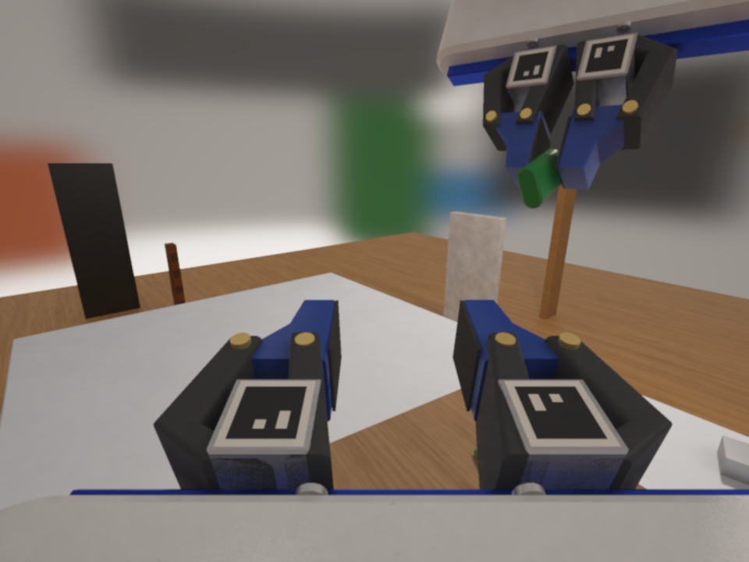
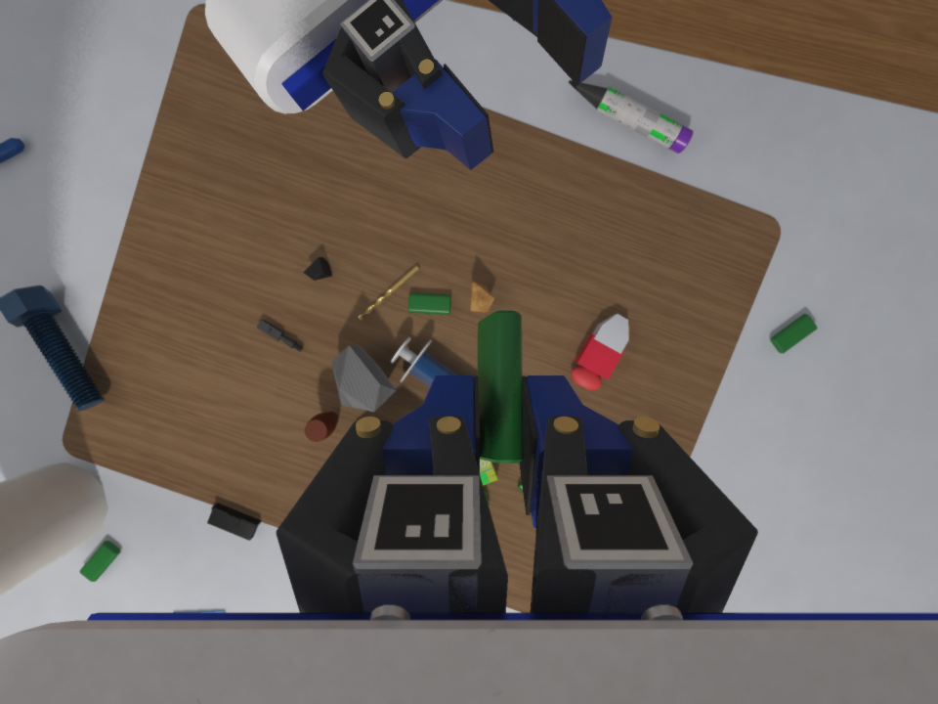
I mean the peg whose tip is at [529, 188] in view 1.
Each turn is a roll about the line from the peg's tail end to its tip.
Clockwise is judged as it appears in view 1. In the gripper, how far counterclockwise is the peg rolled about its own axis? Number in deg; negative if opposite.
+18
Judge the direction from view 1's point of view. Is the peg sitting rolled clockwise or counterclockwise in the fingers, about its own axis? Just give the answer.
counterclockwise
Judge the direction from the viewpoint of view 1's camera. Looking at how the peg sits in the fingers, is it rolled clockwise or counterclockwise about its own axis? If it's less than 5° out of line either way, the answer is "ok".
counterclockwise
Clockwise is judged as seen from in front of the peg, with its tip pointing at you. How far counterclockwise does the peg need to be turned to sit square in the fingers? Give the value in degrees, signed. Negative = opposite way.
-18
